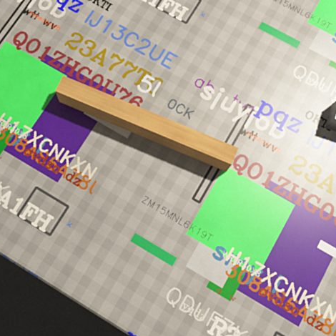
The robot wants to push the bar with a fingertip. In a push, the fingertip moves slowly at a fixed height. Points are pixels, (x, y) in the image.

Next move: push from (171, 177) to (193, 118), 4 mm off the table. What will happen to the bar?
It slides, and turns counterclockwise by about 25° (seen from above).
